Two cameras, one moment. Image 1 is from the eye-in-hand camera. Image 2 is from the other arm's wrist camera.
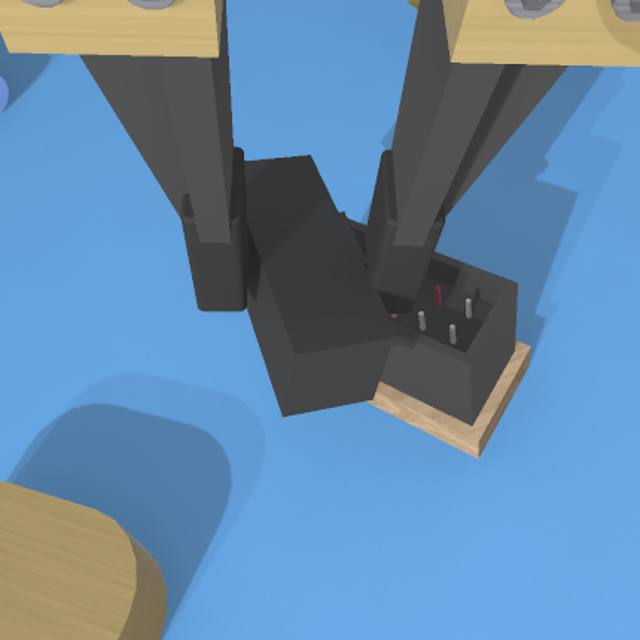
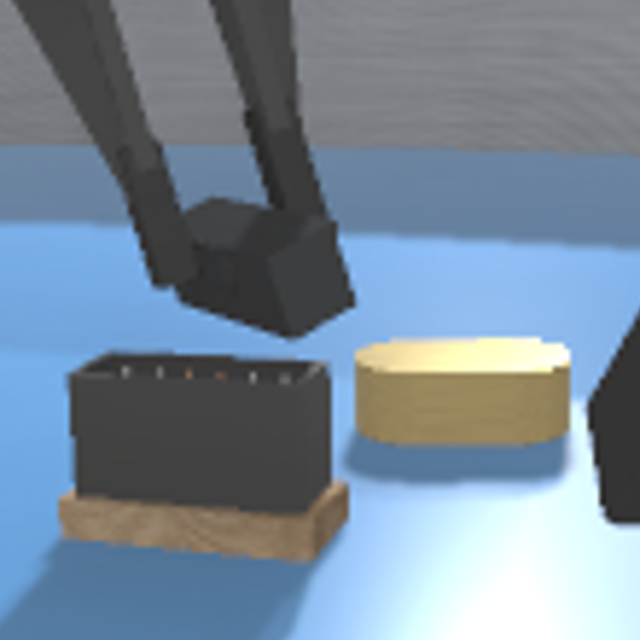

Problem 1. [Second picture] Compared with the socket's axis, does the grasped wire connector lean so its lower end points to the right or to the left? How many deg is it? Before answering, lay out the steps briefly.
Lower end at [264, 305]
10 mm back along its center line: [248, 256]
If it were straight, that would be at [263, 251]
The difference has a component of 14.9 px to the left
At about 5.49 px/mm, that's 14.9 / 5.49 = 2.7 mm
Its top leans asin(2.7 / 10) = 16° that way, so its lower end points to the right
Answer: 16° right
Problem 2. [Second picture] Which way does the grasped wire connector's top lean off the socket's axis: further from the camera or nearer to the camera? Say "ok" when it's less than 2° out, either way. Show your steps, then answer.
If it were straight, the grasped wire connector would be seen about 79° from end-on
It's seen about 68° from end-on
Its top leans 79 - 68 = 11° nearer to the camera, so its lower end points further from the camera
Answer: nearer
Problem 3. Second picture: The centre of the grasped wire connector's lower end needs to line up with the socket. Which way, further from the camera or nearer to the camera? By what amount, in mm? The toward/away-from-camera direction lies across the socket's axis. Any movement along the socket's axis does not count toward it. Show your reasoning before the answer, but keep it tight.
The second picture: lower end at [264, 305], socket at [198, 367]
The first picture: lower end at [291, 312], socket at [384, 277]
Let g be the gap along the axis, d the offset away from the second picture's camera, and s the offset to the right in the second picture
s ≈ 12.3 mm
In the second picture it looks 10.9 mm out along the axis: 0.97 g + 0.24 d - 0.01 s = 10.9
In the first picture it looks -3.1 mm out along the axis: 0.6 g - 0.76 d + 0.25 s = -3.1
Solving: g = 7.8 mm, d = 14.3 mm
Answer: 14.3 mm nearer
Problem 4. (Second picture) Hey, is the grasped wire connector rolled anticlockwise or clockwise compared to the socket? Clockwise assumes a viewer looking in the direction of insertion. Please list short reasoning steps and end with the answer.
Across its lower end, its midline runs from [233, 322] to [295, 287]
Matched to the socket, that would run from [254, 323] to [275, 287]
So it's rolled about 39° clockwise
Answer: clockwise
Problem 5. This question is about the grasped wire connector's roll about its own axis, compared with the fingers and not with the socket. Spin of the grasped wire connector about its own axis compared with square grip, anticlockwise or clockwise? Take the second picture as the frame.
anticlockwise
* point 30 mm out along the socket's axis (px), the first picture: [363, 159]
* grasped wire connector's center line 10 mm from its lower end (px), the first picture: [298, 270]
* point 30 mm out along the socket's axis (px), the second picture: [191, 197]
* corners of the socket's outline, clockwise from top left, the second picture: [79, 371], [113, 352], [318, 362], [293, 383]
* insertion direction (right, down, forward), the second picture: [0.05, 0.96, 0.26]
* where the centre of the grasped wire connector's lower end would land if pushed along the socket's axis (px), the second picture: [266, 346]
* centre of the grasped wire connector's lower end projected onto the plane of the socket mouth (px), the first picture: [300, 336]
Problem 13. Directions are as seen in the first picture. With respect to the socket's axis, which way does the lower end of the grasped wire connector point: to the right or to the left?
left
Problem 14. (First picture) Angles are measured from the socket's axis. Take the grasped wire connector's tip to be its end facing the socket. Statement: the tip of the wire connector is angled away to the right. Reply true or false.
false
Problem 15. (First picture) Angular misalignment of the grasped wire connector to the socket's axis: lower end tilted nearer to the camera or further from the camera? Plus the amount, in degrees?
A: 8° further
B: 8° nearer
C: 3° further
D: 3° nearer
D
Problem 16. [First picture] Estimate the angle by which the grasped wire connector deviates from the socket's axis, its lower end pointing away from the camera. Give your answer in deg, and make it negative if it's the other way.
-3
